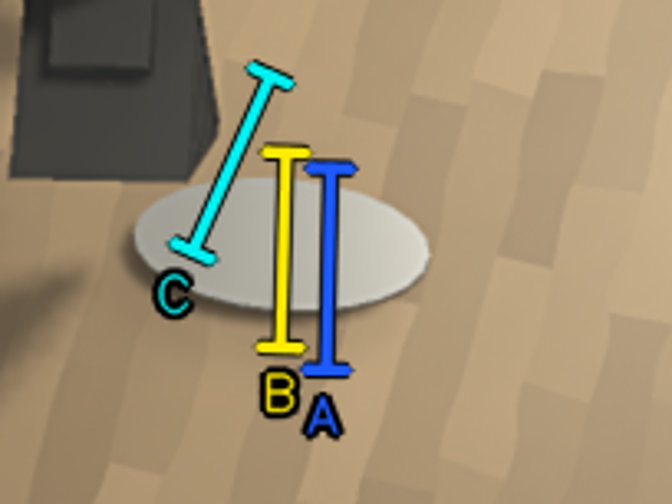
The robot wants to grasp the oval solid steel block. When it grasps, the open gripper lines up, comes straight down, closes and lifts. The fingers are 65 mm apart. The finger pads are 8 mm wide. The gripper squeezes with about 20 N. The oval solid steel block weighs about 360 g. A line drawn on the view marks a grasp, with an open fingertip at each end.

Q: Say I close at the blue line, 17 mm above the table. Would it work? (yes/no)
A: no
